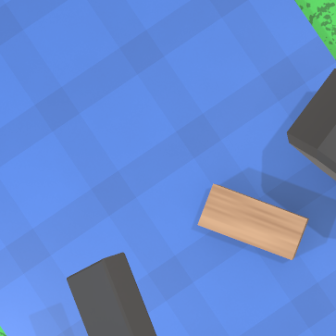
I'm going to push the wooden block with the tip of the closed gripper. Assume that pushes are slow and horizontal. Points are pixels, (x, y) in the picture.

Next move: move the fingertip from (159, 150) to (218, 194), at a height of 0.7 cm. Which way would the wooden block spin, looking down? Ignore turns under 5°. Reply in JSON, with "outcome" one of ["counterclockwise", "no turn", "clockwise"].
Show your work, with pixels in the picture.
In the picture, it goes mostly right.
The center of mass is at (254, 221).
The push's line passes through the center of mass.
Pushing right, through the center of mass, slides it with almost no turn.
Answer: {"outcome": "no turn"}
